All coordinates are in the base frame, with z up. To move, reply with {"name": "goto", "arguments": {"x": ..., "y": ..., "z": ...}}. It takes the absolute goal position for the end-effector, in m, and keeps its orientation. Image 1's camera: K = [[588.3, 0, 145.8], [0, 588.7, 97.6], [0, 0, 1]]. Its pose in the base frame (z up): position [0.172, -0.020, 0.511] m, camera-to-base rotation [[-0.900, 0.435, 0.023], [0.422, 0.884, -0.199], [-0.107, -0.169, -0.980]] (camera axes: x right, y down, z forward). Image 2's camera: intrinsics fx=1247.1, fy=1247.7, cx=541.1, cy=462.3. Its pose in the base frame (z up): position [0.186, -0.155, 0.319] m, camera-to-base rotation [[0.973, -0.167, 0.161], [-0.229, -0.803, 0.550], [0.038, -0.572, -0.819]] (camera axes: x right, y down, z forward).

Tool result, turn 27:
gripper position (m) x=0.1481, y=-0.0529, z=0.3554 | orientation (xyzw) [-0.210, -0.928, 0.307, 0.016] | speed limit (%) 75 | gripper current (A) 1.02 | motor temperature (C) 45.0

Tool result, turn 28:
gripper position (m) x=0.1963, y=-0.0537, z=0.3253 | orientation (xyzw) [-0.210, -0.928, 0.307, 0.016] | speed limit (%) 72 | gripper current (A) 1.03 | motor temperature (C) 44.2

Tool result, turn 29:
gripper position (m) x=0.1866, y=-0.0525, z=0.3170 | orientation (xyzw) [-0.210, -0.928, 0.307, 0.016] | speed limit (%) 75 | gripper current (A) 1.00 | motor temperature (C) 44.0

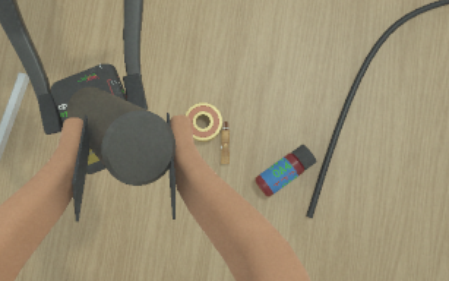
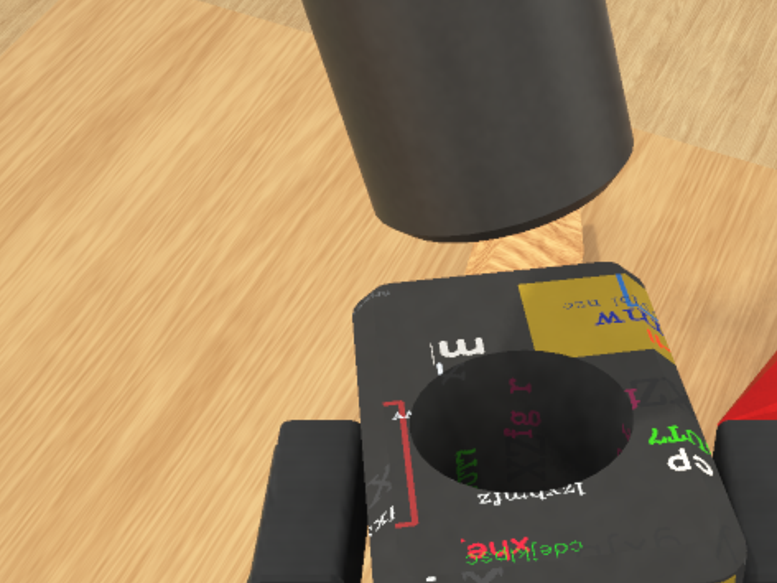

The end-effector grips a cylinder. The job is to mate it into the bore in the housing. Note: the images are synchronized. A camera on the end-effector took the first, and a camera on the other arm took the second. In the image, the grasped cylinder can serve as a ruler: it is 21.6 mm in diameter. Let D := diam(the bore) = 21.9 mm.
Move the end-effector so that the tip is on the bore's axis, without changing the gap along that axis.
{"name": "goto", "arguments": {"x": 0.1878, "y": -0.0495, "z": 0.3163}}

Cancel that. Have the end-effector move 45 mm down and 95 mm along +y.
{"name": "goto", "arguments": {"x": 0.1866, "y": 0.0425, "z": 0.2720}}

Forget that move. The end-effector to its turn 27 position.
{"name": "goto", "arguments": {"x": 0.1481, "y": -0.0529, "z": 0.3554}}

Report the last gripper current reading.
1.00 A
